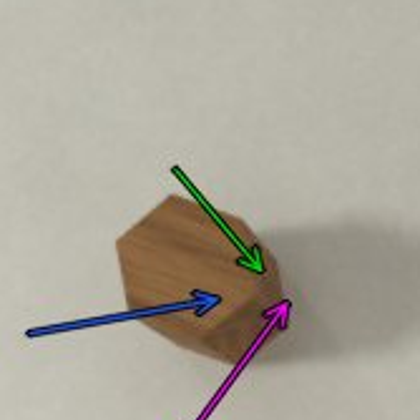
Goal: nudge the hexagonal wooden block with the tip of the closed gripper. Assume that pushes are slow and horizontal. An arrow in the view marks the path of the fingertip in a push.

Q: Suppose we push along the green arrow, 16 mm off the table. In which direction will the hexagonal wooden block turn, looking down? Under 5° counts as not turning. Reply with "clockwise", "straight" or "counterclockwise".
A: clockwise
